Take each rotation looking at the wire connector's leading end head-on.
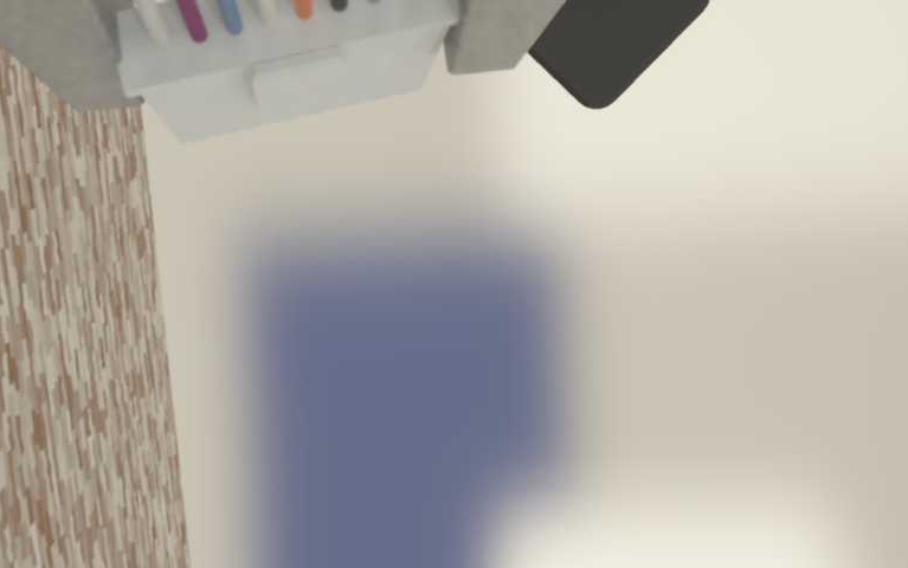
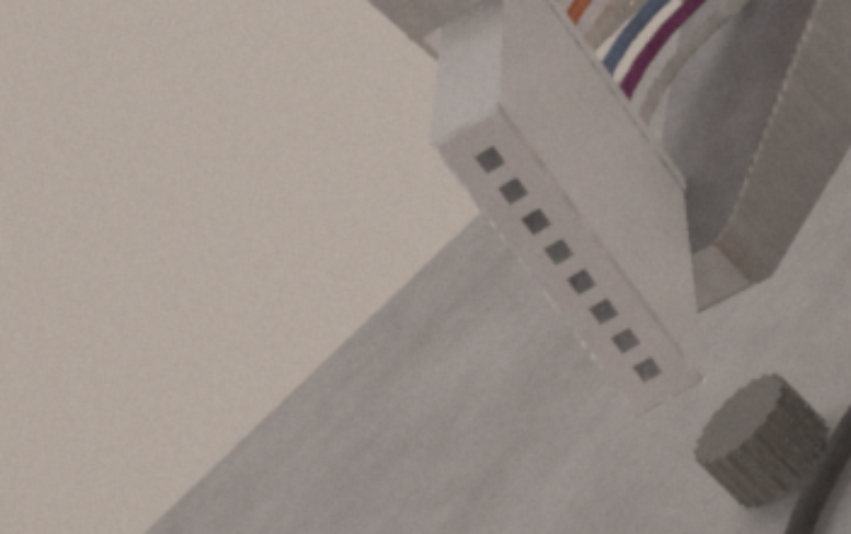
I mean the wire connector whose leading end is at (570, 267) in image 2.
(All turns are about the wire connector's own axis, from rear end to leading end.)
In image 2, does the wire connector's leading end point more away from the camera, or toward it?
toward
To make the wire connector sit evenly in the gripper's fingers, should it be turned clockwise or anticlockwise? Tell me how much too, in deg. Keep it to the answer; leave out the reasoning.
7° anticlockwise
